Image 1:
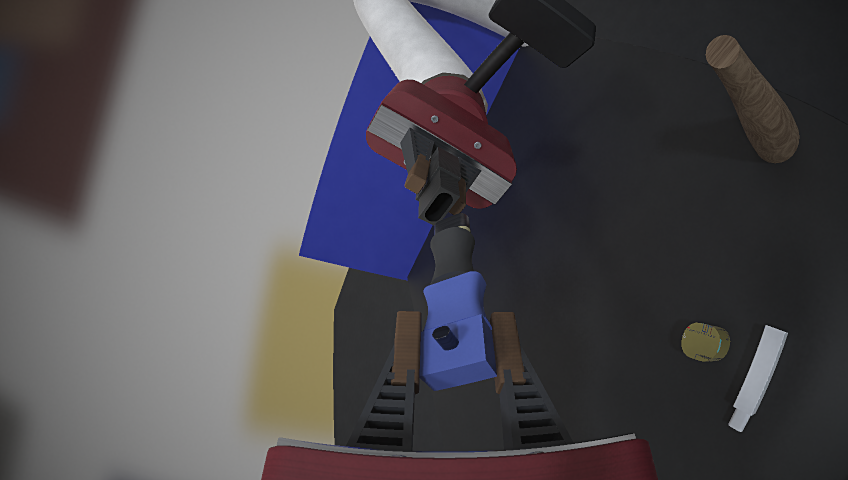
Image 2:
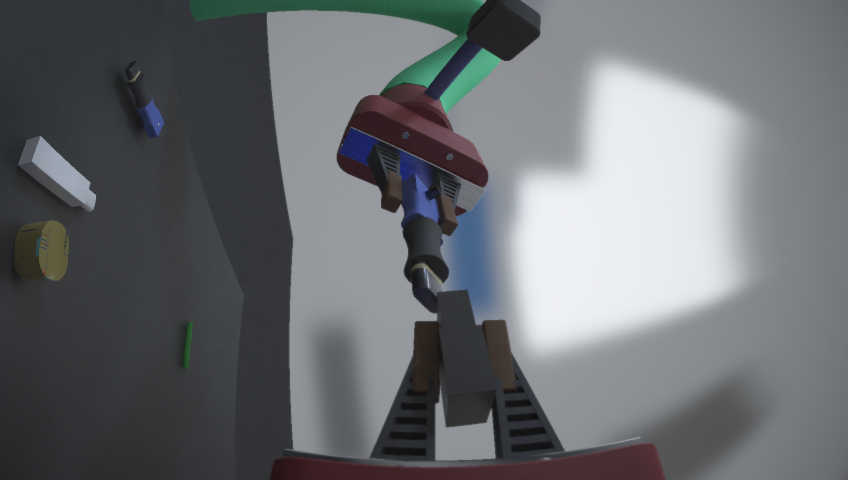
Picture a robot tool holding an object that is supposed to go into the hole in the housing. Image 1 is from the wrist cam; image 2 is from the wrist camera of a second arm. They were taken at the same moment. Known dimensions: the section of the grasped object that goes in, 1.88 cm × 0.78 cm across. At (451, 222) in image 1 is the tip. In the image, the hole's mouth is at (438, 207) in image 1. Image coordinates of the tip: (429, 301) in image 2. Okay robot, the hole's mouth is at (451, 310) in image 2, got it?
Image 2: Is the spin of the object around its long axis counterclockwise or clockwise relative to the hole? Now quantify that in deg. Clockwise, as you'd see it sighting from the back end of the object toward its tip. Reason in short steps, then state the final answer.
Across its tip, its midline runs from (422, 304) to (437, 297)
Matched to the hole, that would run from (420, 301) to (438, 300)
So it's rolled about 32° clockwise
Answer: 32 deg clockwise

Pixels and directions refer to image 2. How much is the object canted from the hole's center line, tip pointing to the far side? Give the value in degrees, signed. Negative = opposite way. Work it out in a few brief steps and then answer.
Tip at (429, 301)
50 mm back along its center line: (422, 229)
If it were straight, that would be at (420, 230)
The difference has a component of 0.1 px to the near side
At about 1.56 px/mm, that's 0.1 / 1.56 = 0.1 mm
Its back end leans asin(0.1 / 50) = 0° that way
Answer: 0

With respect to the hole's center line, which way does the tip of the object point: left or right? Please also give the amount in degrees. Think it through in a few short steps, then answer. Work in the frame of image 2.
Tip at (429, 301)
50 mm back along its center line: (422, 229)
If it were straight, that would be at (420, 230)
The difference has a component of 1.9 px right
At about 1.93 px/mm, that's 1.9 / 1.93 = 1.0 mm
Its back end leans asin(1.0 / 50) = 1° that way, so its tip points left
Answer: 1 deg left

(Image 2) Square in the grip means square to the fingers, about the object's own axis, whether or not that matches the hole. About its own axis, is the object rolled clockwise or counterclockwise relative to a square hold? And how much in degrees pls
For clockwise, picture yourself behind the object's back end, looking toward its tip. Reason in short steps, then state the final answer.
Across its tip, its midline runs from (422, 304) to (437, 297)
Square in the fingers, that would run from (425, 306) to (434, 295)
So it's rolled about 27° counterclockwise
Answer: 27 deg counterclockwise
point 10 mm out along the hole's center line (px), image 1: (439, 218)
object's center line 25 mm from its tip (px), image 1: (453, 254)
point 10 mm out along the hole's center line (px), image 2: (447, 292)
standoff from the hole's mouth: 6.7 mm
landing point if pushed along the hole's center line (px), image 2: (431, 313)
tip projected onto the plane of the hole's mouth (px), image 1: (450, 215)

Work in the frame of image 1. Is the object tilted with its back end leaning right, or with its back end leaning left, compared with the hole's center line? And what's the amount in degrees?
1 deg left
